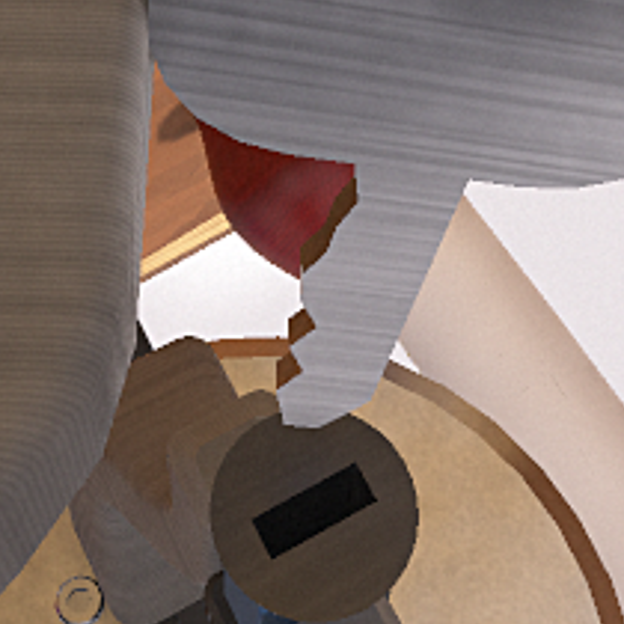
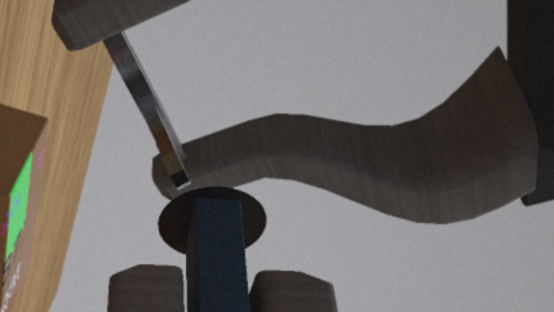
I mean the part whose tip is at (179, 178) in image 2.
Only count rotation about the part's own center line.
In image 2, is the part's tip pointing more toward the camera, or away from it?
Toward
